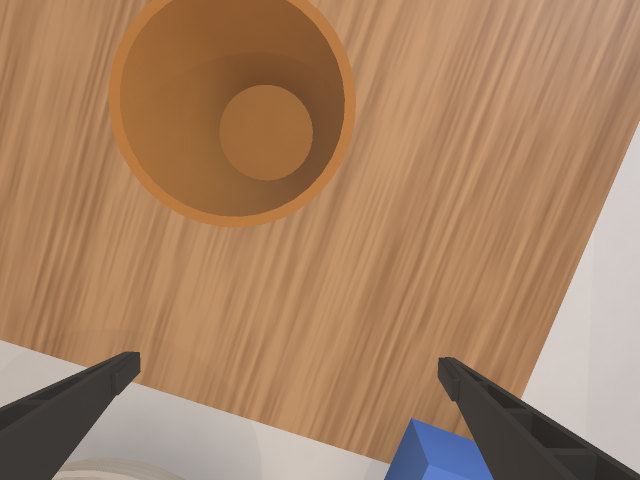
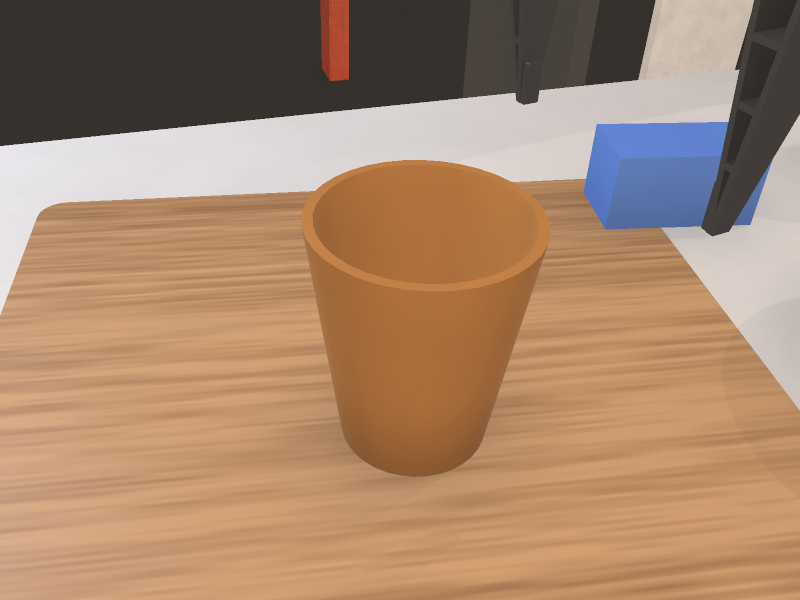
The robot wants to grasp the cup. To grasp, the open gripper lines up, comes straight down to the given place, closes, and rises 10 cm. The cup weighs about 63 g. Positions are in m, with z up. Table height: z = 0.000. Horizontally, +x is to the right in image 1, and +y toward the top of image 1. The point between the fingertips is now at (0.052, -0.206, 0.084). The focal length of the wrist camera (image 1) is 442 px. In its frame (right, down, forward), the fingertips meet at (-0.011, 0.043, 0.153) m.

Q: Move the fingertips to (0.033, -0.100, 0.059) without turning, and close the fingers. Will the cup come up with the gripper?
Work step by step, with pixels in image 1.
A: Open fingertips: (101, 61) and (380, 66)
Their height above the table: 0.059 m
Way in: clear.
The fingers overlap it by 0.029 m from their tips.
Width at the pads: 0.066 m
Once gripped, the pads press on it about 20° from head-on.
Weight: about 63 g
Center of mass: (254, 123), 0.020 m horizontally from the middle of where it's gripped
The pads can hold that.
Answer: Yes

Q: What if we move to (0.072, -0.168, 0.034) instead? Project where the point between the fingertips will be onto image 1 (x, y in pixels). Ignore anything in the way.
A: (342, 238)

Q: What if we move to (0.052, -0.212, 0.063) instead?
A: (293, 358)

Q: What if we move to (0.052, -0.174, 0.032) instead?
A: (296, 249)

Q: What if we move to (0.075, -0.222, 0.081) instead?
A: (354, 404)

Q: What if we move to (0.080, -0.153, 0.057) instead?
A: (365, 208)

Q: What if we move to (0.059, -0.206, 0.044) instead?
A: (311, 327)

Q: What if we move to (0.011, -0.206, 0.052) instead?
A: (196, 333)

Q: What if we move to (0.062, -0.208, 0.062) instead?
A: (318, 347)
